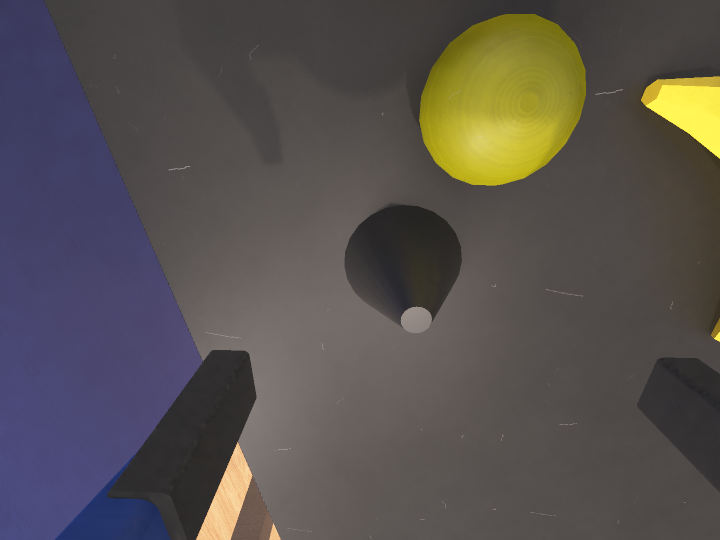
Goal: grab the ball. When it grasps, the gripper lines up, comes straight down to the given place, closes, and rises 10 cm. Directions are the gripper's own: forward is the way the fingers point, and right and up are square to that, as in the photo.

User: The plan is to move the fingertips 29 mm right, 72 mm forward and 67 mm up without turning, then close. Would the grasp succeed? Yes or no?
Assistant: Yes

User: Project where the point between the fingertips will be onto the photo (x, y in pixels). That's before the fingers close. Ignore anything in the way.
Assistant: [501, 108]

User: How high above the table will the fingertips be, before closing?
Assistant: 36 mm

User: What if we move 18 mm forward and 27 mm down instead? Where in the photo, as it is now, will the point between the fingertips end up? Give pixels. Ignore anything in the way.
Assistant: [426, 403]

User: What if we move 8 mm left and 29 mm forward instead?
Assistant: [404, 319]

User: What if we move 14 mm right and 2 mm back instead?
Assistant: [502, 386]

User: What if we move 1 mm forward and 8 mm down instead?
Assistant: [442, 399]

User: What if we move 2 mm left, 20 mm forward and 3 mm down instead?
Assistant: [424, 341]

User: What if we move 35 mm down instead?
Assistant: [434, 469]

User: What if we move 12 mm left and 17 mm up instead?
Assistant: [404, 321]
